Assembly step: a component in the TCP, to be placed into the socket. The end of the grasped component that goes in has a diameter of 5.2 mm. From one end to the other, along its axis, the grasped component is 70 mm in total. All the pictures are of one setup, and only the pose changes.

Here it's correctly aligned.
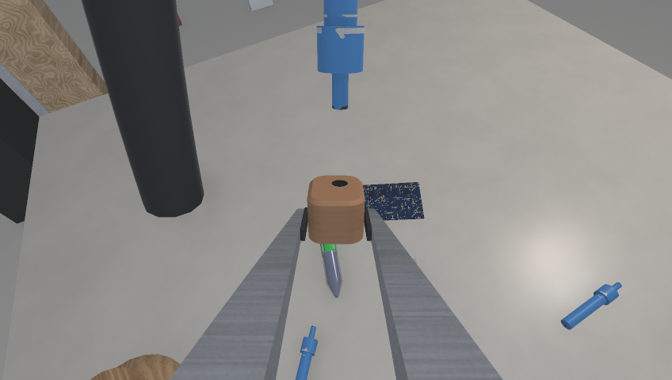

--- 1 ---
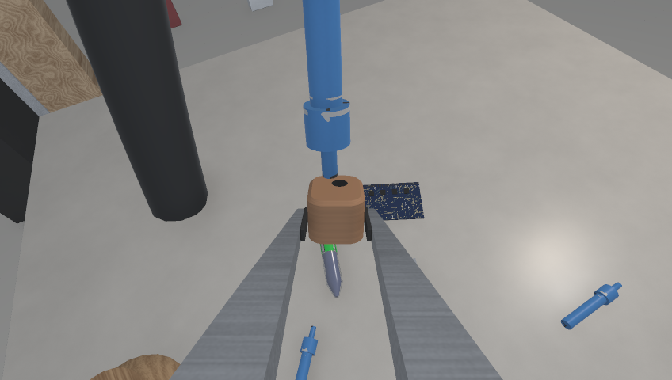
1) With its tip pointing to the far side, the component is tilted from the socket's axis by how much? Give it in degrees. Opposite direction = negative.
4.2

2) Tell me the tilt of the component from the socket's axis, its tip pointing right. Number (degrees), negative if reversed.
2.1
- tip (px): [329, 175]
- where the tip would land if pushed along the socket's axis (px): [330, 190]
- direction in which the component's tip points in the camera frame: [0.04, 0.87, 0.50]

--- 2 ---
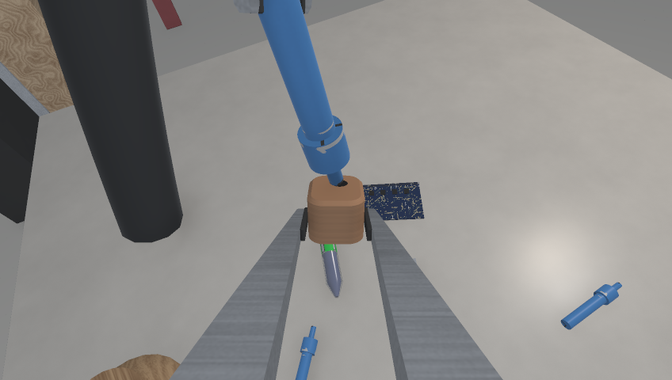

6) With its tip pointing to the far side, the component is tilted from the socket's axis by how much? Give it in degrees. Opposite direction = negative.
26.0

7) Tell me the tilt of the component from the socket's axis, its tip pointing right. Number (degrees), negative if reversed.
12.0
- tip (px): [336, 180]
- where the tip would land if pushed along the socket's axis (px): [336, 183]
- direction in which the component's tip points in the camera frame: [0.21, 0.61, 0.77]

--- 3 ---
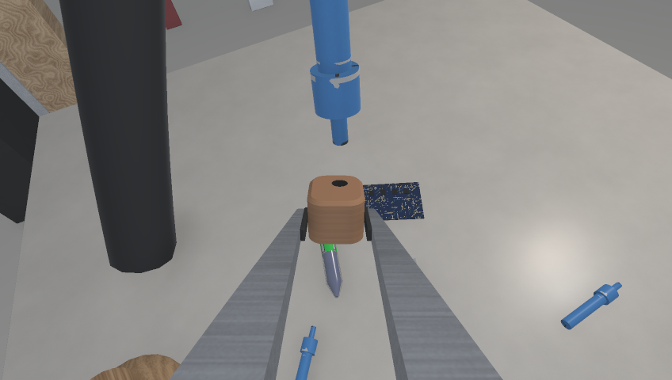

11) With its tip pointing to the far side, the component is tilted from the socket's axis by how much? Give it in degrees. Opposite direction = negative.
12.4

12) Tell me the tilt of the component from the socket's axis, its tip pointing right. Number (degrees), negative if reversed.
4.5
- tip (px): [340, 141]
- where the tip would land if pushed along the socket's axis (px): [340, 187]
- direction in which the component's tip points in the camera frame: [0.08, 0.79, 0.61]

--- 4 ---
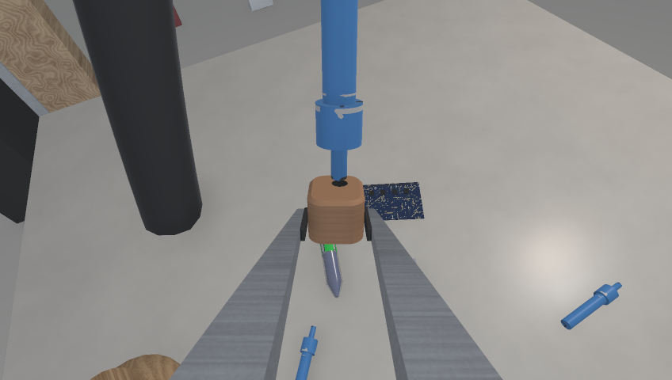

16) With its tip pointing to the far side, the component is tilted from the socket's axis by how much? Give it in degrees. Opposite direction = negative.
-0.2

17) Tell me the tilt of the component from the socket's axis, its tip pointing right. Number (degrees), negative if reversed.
0.1
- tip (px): [338, 177]
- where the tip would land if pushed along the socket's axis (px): [338, 196]
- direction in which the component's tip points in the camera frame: [0.00, 0.90, 0.43]

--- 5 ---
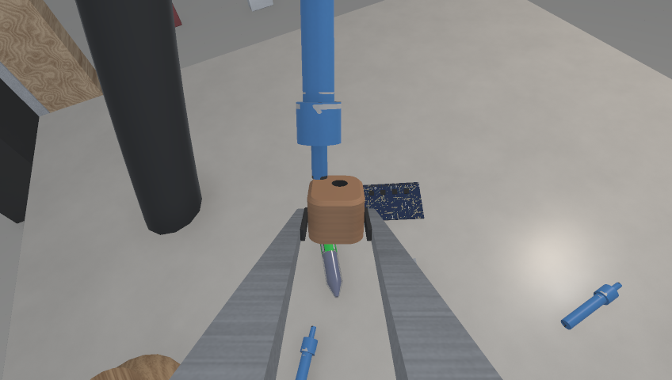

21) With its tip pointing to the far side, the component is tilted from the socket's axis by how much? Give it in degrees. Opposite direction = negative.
-10.0
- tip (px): [319, 178]
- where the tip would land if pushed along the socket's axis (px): [320, 193]
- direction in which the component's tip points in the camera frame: [0.00, 0.96, 0.27]

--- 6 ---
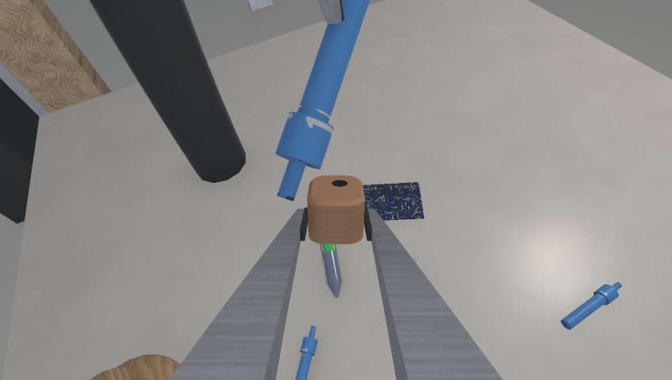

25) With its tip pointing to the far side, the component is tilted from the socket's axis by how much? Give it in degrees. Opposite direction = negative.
-27.2

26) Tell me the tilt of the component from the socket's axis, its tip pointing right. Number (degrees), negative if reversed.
-20.2
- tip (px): [285, 198]
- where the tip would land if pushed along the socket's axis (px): [286, 213]
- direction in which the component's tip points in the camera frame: [-0.32, 0.95, -0.04]

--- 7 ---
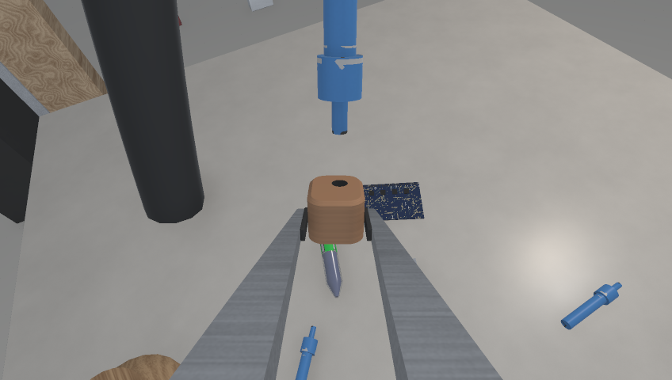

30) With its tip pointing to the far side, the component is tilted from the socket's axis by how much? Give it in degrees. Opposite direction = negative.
0.0

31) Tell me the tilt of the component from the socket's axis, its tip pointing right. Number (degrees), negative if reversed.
0.0
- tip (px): [339, 132]
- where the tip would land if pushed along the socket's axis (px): [339, 183]
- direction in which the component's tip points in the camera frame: [0.00, 0.90, 0.43]
